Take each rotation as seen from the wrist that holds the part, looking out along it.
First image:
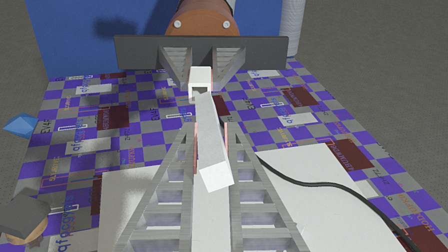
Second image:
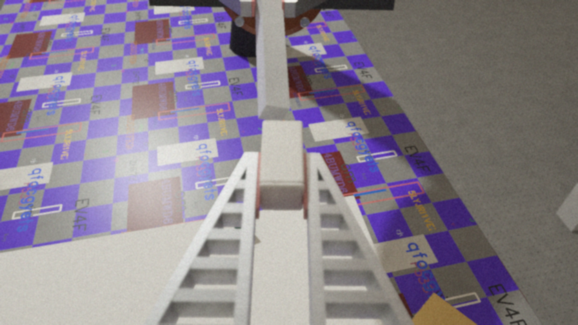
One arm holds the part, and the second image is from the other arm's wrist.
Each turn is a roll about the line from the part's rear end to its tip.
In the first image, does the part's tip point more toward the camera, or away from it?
away
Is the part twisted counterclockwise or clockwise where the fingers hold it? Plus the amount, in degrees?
counterclockwise, 19.6°
